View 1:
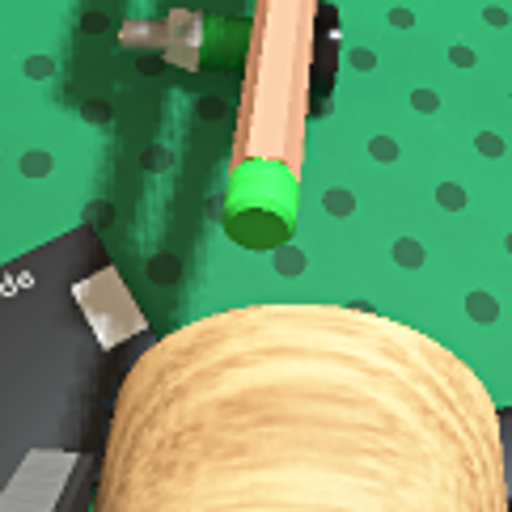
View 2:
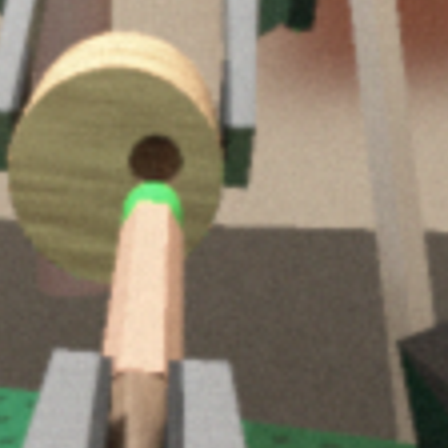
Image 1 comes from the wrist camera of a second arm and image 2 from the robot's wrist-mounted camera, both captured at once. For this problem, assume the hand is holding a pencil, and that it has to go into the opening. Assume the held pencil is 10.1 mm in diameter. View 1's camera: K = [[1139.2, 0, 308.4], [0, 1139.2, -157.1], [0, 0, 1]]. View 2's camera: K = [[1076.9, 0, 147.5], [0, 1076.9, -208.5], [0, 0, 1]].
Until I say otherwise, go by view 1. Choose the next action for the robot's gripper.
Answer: It's lined up and straight, so push it straight in.
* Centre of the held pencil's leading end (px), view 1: [257, 229]
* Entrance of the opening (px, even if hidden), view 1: [236, 413]
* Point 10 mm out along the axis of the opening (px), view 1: [245, 337]
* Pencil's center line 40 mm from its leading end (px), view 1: [281, 42]
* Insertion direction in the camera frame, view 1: [-0.05, 0.47, -0.88]
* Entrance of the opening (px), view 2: [155, 161]
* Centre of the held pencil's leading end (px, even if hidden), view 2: [153, 210]
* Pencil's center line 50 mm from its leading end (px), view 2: [143, 347]
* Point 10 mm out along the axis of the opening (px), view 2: [154, 178]
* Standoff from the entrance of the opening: 27 mm
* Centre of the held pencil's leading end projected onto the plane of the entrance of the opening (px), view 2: [155, 163]
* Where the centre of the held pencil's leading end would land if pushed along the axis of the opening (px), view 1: [236, 414]
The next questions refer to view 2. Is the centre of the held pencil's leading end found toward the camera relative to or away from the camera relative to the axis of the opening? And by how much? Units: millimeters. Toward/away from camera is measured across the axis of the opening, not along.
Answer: 0 mm
